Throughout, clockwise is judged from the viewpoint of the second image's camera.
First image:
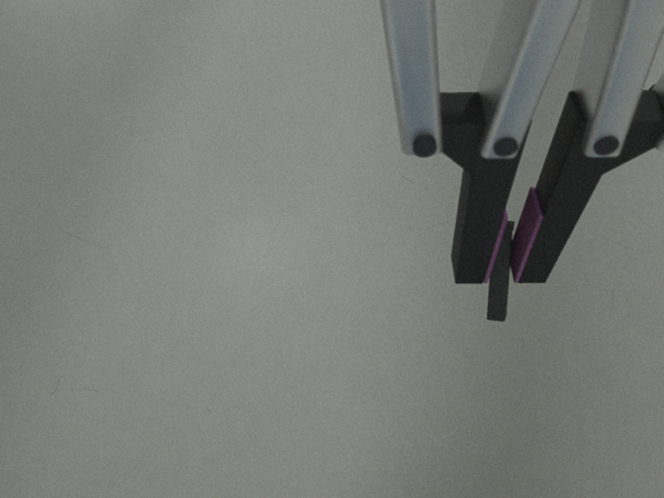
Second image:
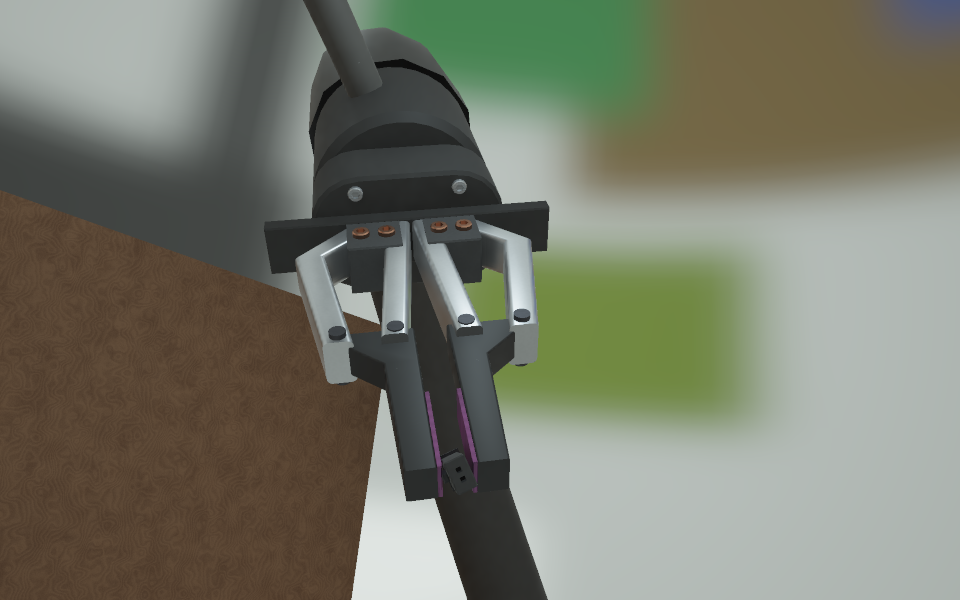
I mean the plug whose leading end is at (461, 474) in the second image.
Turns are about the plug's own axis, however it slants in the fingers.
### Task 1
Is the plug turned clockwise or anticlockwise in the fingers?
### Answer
anticlockwise
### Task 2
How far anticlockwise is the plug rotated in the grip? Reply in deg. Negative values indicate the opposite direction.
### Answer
19
